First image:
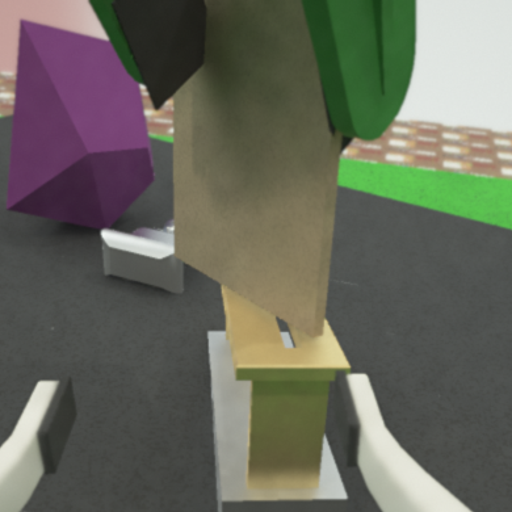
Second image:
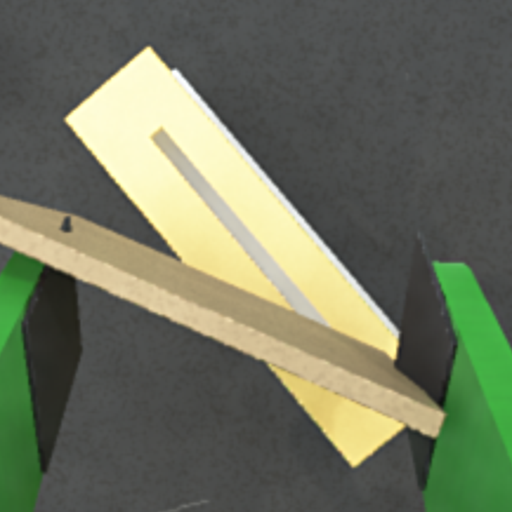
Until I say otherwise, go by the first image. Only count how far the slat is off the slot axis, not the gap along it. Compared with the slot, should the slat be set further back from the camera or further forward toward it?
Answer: Further back

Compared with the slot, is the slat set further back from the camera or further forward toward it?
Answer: Further forward

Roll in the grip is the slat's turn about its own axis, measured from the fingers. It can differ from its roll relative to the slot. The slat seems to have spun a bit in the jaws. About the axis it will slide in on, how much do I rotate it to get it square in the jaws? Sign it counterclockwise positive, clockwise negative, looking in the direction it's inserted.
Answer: 21°

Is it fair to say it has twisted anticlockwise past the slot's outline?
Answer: Yes

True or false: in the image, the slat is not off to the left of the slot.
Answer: False

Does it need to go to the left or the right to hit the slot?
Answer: right

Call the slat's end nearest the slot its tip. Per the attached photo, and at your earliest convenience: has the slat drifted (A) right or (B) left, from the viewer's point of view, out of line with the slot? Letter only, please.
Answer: B
